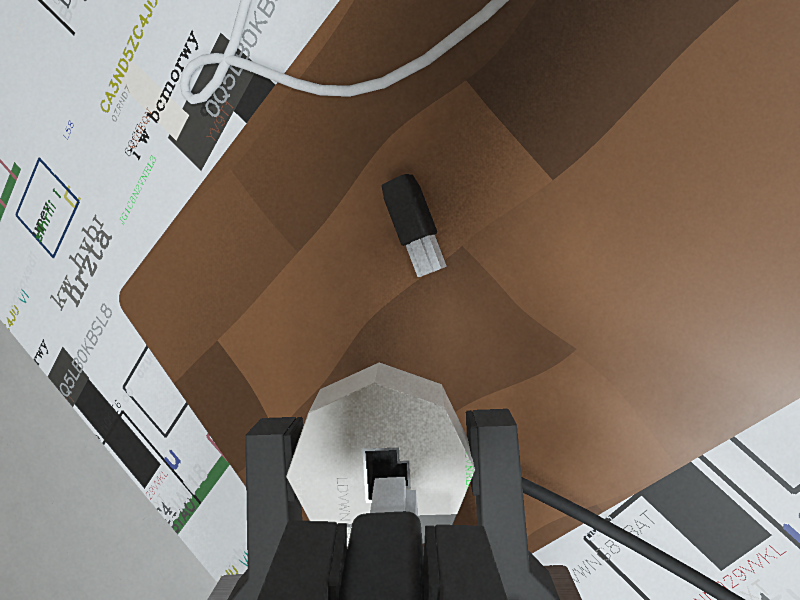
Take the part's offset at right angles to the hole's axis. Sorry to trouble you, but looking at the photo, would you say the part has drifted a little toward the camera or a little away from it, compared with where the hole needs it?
away

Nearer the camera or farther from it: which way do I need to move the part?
Nearer the camera.

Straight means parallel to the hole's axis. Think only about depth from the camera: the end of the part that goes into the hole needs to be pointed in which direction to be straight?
Away from the camera

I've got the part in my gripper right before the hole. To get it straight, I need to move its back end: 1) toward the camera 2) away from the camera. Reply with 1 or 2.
1

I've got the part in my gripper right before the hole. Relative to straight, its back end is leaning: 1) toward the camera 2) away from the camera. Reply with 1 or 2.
2

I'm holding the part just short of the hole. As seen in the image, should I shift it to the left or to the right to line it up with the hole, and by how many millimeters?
To the left, 2.9 mm
